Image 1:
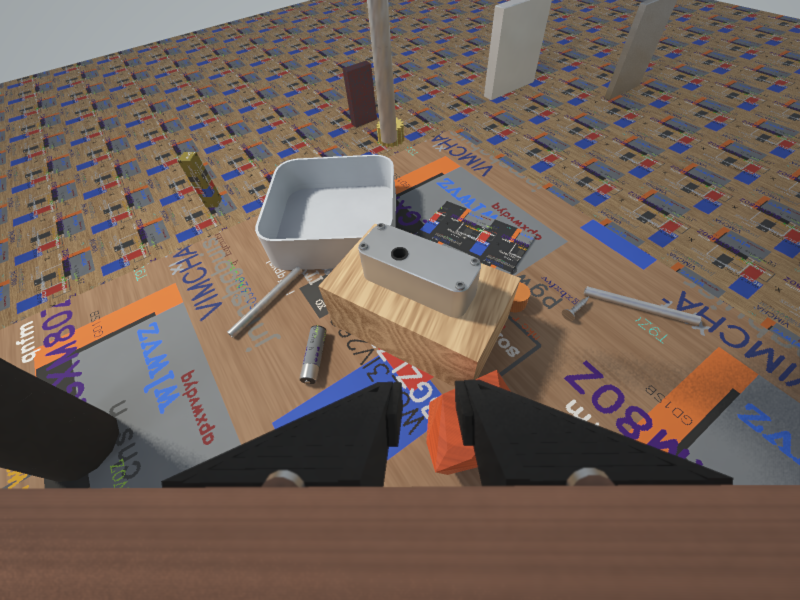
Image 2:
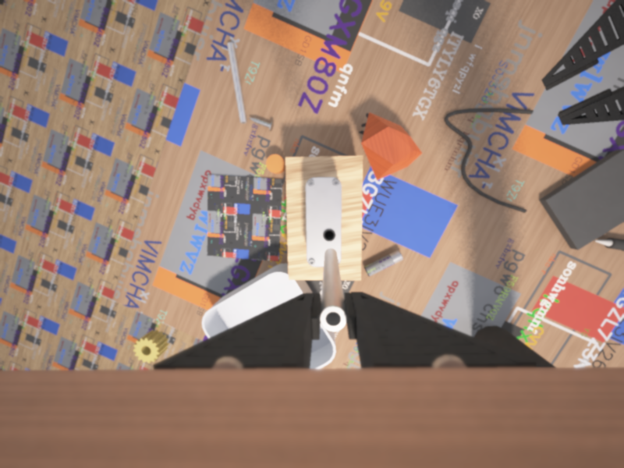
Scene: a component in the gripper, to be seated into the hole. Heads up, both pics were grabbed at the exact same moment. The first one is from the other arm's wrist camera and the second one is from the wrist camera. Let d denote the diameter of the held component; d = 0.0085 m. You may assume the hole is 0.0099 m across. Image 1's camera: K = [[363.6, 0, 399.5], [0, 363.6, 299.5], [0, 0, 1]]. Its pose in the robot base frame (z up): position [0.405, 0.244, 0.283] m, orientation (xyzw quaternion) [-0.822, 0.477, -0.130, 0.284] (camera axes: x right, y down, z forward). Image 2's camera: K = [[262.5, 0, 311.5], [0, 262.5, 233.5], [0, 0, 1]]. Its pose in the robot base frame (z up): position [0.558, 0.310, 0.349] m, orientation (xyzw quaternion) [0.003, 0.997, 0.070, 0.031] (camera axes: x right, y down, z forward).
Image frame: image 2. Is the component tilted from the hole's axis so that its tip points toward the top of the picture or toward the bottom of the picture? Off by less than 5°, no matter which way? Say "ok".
ok
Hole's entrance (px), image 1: (399, 253)
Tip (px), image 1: (389, 139)
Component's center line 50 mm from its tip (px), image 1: (379, 26)
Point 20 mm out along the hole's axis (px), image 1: (397, 232)
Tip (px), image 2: (330, 254)
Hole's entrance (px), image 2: (329, 235)
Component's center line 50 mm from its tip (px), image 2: (331, 277)
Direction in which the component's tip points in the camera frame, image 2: [0.06, -0.14, 0.99]
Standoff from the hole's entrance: 87.9 mm
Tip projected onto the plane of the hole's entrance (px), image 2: (329, 235)
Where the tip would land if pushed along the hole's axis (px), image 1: (399, 253)
